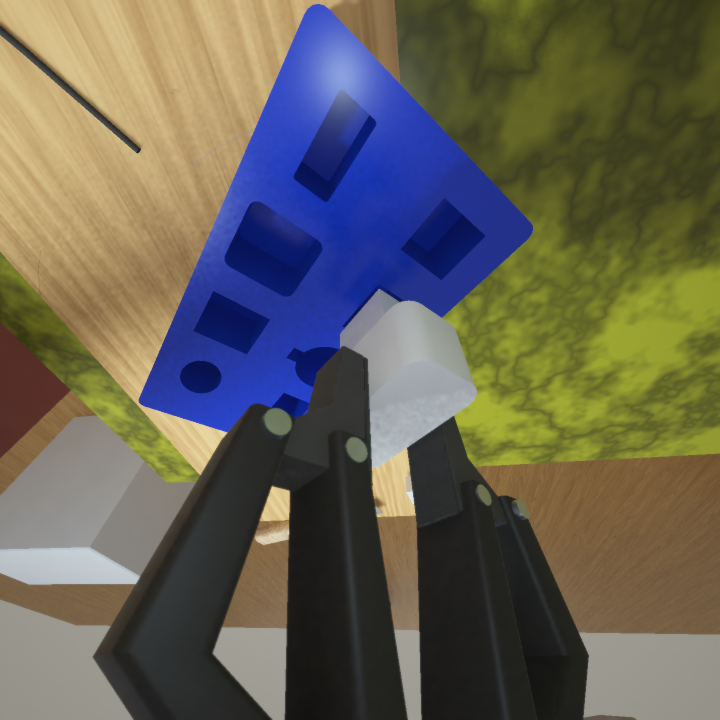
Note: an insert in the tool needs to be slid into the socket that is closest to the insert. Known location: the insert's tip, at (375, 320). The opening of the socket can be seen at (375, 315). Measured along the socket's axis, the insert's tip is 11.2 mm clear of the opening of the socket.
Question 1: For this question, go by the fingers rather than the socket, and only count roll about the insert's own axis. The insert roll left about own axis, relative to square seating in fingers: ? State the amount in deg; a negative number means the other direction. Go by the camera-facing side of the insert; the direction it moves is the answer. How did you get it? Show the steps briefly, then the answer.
Across its tip, its midline runs from (357, 340) to (395, 299)
Square in the fingers, that would run from (357, 340) to (395, 299)
So it's rolled about 0°
Final answer: 0
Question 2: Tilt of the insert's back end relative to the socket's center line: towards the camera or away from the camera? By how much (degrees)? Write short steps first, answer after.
If it were straight, the insert would be seen about 37° from end-on
It's seen about 36° from end-on
Its back end leans 37 - 36 = 1° towards the camera, so its tip points away from the camera
Final answer: Towards, 1 degree
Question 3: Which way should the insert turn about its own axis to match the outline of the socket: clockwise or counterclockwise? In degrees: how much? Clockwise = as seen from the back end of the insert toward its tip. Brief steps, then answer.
Across its tip, its midline runs from (357, 340) to (395, 299)
Matched to the socket, that would run from (357, 340) to (395, 299)
So it's rolled about 0°
Final answer: 0 degrees
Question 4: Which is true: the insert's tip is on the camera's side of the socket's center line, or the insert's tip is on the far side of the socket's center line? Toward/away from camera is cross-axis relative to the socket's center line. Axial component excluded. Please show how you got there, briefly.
Tip at (375, 320), socket at (375, 315)
Gap along the axis ≈ 11.2 mm
Pushed straight in, it lands at (372, 303)
Its miss has a component of 12.8 px towards the camera
Scale that way ≈ 2.18 px/mm
Offset = 12.8 / 2.18 = 5.9 mm
Final answer: Camera's side
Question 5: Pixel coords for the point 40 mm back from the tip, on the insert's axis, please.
(388, 412)
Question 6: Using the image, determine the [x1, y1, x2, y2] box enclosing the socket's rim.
[342, 283, 409, 343]
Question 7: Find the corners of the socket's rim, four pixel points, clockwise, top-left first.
(378, 283), (409, 304), (372, 343), (342, 326)
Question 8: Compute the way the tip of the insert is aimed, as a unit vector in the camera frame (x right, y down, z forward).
[-0.05, -0.68, 0.73]
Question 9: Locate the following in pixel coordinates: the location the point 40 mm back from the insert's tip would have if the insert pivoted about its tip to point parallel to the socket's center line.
(387, 413)
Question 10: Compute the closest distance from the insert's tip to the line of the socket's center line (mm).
5.9 mm
